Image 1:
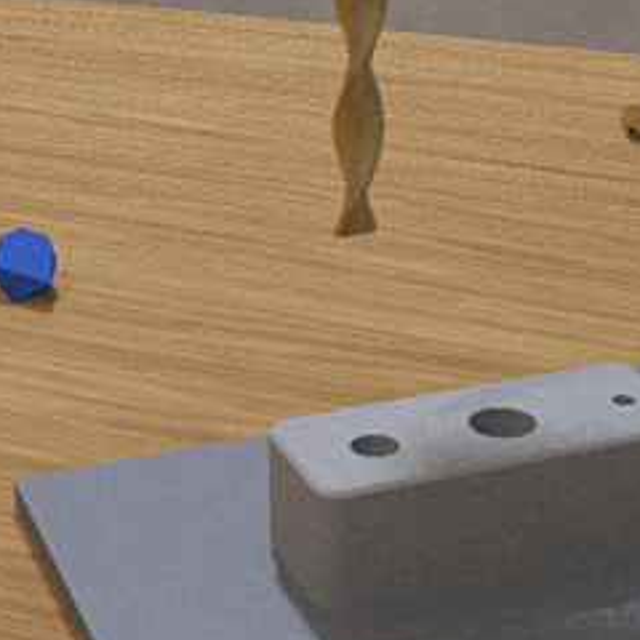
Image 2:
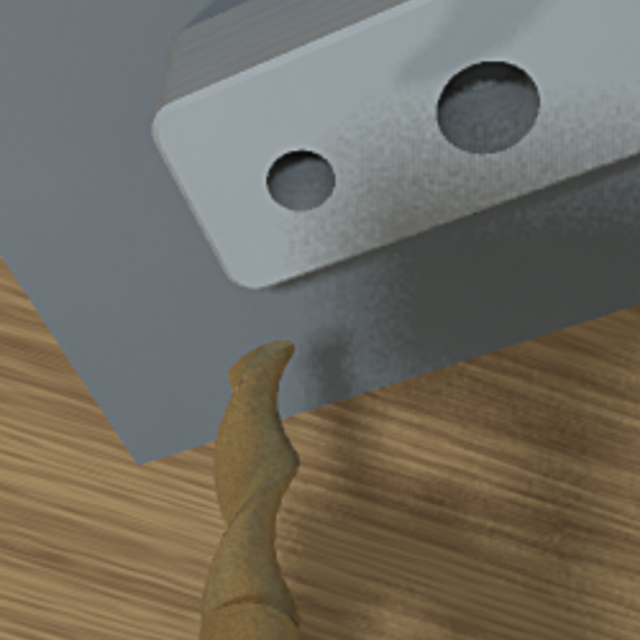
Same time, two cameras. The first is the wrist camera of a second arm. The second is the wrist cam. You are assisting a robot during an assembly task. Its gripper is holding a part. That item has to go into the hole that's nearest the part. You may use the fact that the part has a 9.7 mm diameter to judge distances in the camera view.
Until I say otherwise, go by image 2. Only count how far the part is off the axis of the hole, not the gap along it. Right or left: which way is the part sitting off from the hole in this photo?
left

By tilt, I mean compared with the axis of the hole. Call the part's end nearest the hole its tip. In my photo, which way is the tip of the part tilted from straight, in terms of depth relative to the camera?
Away from the camera
